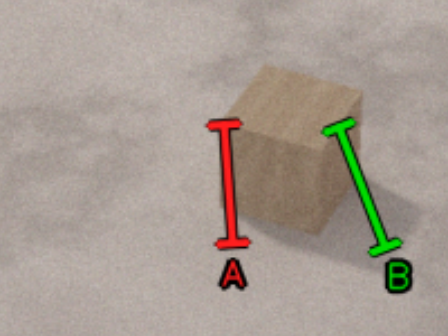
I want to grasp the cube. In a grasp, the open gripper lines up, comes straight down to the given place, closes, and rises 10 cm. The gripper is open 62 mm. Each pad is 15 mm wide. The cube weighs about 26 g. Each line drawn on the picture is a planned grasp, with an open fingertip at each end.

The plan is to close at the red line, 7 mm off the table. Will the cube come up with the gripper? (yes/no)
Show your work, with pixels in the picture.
Open fingertips: [224, 124] and [232, 243]
Way in: clear.
The fingers overlap it by 28 mm from their tips.
They meet a corner or a slope.
That's too steep for friction to hold.
Answer: no
